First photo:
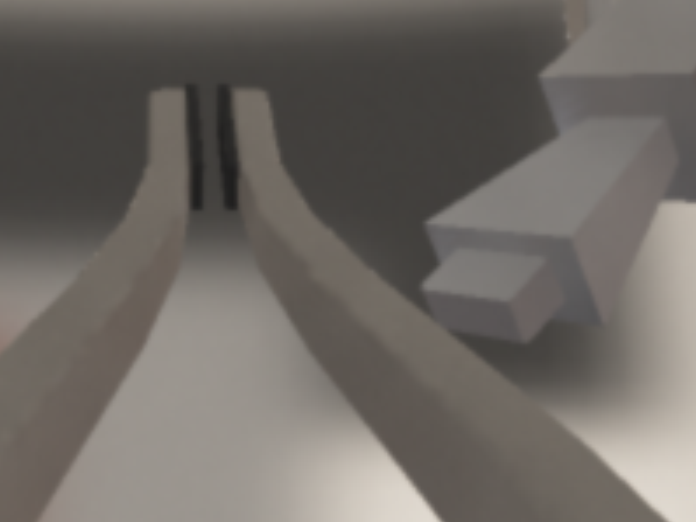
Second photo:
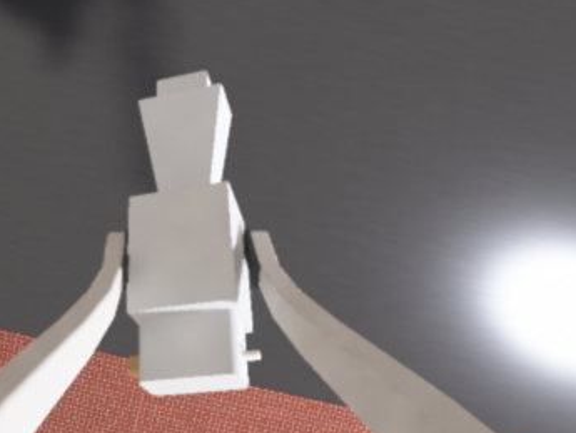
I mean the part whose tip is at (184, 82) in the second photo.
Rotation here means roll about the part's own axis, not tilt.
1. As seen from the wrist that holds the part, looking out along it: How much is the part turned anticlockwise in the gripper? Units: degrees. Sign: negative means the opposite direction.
17

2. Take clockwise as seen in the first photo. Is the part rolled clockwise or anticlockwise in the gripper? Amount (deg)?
17 degrees clockwise

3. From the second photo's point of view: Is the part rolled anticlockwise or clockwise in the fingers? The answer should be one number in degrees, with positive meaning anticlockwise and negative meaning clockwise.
17

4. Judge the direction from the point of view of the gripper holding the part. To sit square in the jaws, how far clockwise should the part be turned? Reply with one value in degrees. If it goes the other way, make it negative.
17
